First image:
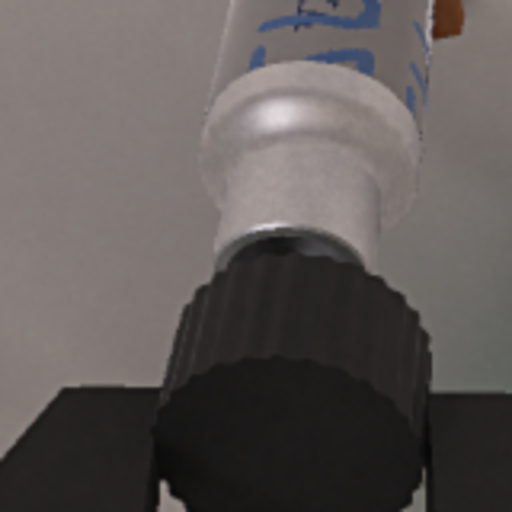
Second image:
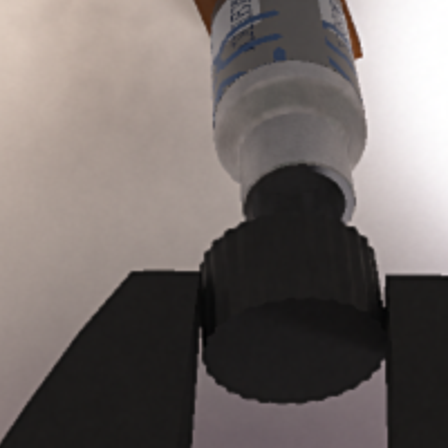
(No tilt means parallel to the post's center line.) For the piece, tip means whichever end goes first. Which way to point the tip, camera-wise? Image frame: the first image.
Toward the camera.
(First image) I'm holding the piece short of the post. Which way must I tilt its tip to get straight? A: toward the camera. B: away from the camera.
A
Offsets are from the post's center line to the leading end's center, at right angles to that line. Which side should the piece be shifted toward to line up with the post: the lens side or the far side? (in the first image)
the far side
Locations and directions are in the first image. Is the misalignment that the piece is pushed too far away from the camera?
No
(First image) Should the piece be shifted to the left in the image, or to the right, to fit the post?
It should be shifted to the left.
